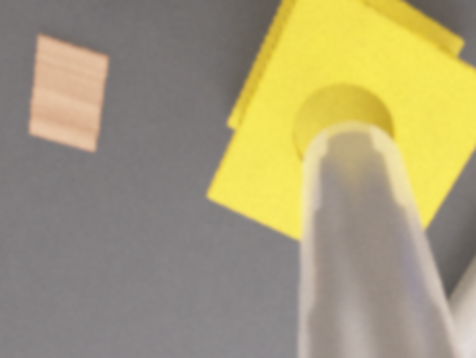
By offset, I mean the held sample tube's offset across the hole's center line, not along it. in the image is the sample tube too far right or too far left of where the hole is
too far right
